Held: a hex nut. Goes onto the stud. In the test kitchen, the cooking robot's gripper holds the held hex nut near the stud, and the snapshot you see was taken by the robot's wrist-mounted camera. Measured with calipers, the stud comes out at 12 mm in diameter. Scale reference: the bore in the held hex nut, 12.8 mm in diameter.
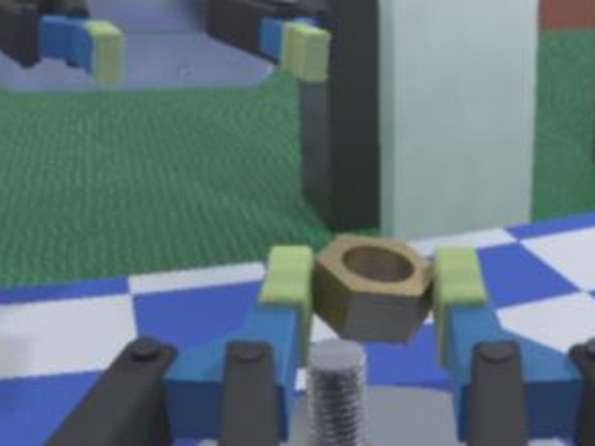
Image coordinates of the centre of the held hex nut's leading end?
[368, 312]
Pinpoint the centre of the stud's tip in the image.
[335, 353]
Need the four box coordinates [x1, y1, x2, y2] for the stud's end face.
[305, 337, 365, 370]
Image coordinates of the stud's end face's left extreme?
[305, 353]
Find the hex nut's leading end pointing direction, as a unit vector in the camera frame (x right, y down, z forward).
[-0.18, 0.95, 0.27]
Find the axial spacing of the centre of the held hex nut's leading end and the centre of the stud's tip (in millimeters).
13.5 mm
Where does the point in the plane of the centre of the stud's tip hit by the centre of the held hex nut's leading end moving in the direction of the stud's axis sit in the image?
[368, 373]
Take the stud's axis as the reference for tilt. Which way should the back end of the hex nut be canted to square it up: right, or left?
It should be canted left.
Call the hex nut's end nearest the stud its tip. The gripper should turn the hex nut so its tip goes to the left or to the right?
So the tip goes to the right.
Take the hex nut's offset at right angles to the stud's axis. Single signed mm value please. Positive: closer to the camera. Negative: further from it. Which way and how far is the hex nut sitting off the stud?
6.8
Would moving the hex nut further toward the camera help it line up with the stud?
No
